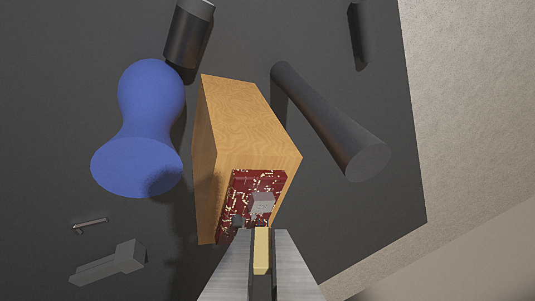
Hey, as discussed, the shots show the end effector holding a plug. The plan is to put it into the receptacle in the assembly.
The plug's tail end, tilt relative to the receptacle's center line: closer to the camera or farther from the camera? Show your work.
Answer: Tip at [263, 220]
20 mm back along its center line: [262, 254]
If it were straight, that would be at [274, 253]
The difference has a component of 2.3 px closer to the camera
At about 0.92 px/mm, that's 2.3 / 0.92 = 2.5 mm
Its tail end leans asin(2.5 / 20) = 7° that way, so its tip points farther from the camera
Final answer: Closer

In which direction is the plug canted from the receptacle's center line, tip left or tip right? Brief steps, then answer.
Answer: Tip at [263, 220]
20 mm back along its center line: [262, 254]
If it were straight, that would be at [274, 253]
The difference has a component of 10.9 px left
At about 2.01 px/mm, that's 10.9 / 2.01 = 5.4 mm
Its tail end leans asin(5.4 / 20) = 16° that way, so its tip points right
Final answer: Right
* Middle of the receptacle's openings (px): [262, 206]
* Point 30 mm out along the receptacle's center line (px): [279, 253]
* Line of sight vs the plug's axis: 52°
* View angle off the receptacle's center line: 55°
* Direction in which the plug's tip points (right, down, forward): [0.00, -0.57, 0.82]
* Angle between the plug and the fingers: 0°
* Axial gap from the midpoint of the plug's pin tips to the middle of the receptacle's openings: 9.6 mm
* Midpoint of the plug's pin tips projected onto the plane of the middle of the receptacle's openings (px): [258, 207]
